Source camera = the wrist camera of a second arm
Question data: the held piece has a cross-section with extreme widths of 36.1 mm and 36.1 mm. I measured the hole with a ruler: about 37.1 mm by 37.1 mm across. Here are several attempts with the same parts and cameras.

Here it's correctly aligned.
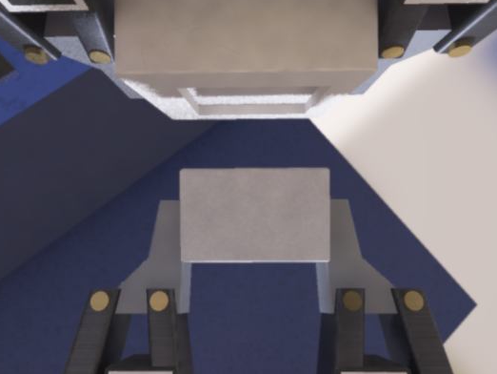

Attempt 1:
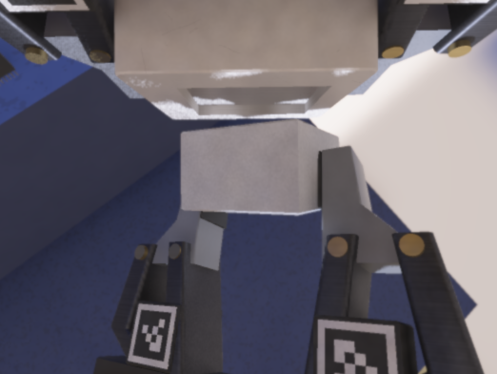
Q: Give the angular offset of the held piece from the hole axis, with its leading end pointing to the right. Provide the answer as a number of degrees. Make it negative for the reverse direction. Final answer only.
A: -0.2

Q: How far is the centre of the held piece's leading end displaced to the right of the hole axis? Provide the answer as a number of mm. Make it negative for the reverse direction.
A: 4

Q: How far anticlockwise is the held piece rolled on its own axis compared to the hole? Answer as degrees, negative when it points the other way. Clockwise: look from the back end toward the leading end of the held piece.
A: 30.2

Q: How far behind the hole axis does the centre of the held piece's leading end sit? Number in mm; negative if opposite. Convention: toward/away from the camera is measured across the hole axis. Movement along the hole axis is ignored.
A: 5
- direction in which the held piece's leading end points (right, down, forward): [-0.01, -1.00, 0.02]

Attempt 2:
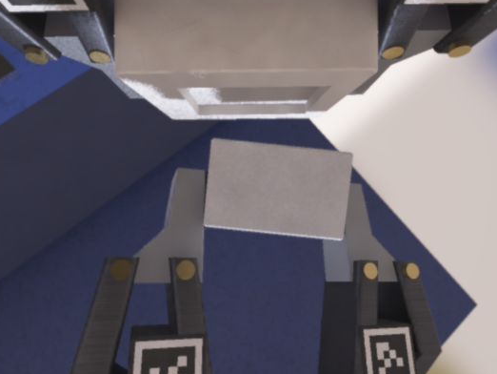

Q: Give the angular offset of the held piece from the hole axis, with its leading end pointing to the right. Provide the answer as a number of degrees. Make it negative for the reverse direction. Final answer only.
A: 6.5

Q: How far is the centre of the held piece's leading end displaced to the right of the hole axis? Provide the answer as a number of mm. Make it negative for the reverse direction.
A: 7

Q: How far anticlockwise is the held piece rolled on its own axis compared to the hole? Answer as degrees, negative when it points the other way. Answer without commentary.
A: -0.6

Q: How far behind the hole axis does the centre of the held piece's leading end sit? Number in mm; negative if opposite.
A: 5
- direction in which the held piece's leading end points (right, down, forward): [0.10, -0.99, -0.06]

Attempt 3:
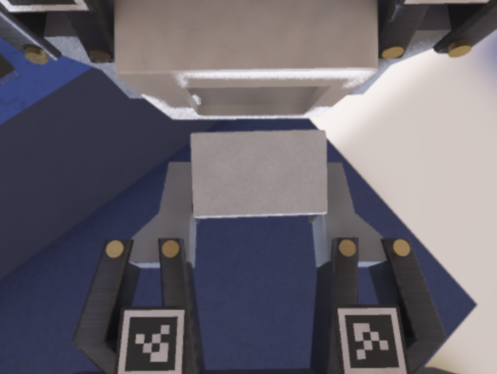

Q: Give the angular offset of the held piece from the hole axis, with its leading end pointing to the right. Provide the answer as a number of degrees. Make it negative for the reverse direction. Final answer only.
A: -1.0

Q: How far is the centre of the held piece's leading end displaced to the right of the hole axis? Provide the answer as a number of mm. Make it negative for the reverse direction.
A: 0

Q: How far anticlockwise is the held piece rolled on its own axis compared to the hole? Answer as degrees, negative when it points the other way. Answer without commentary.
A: -2.6

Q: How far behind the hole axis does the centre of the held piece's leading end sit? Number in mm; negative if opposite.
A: 8
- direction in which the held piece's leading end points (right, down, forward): [-0.03, -1.00, -0.05]

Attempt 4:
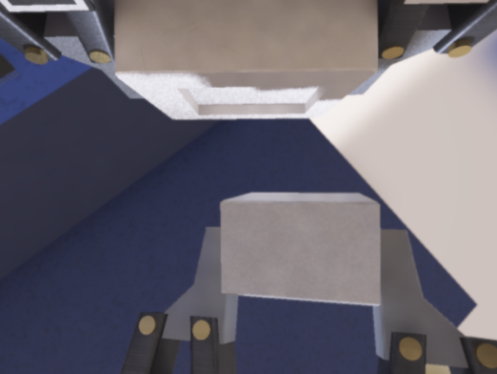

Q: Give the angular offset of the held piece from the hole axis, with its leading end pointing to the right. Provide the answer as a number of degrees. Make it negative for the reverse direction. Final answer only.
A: 0.0

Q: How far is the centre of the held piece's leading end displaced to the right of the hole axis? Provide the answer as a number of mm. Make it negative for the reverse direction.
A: 14

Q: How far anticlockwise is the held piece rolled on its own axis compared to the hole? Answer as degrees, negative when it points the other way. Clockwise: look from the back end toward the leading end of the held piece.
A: 12.3

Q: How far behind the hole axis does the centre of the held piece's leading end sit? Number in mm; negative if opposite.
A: -3
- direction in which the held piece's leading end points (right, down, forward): [-0.01, -1.00, -0.01]

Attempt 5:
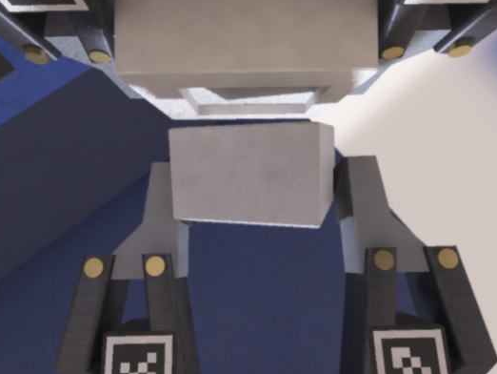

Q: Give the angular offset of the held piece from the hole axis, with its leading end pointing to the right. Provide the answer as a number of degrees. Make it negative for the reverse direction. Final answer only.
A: -1.1

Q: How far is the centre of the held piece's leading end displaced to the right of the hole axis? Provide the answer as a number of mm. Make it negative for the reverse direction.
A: 2

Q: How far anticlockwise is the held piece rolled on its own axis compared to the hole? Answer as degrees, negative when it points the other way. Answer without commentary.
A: 19.3

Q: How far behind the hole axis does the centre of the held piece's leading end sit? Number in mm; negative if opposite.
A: -6
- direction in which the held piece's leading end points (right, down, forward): [-0.03, -0.99, -0.11]

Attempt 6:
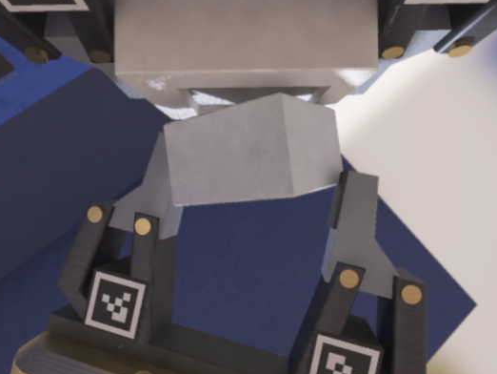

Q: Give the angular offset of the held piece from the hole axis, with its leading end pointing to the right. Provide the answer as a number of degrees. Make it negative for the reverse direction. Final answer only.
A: -6.7

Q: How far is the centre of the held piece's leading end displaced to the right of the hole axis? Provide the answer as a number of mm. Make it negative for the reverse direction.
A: 0

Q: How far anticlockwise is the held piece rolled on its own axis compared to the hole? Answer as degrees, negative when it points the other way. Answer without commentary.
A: 32.7

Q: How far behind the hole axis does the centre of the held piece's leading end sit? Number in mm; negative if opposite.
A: -2
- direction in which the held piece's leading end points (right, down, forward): [-0.13, -0.99, 0.00]

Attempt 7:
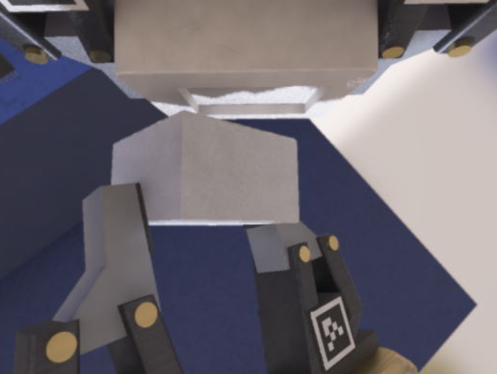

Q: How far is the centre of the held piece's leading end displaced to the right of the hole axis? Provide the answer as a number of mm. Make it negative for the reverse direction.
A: -14

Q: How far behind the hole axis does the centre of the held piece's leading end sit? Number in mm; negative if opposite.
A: -6
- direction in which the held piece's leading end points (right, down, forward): [-0.01, -0.99, 0.15]
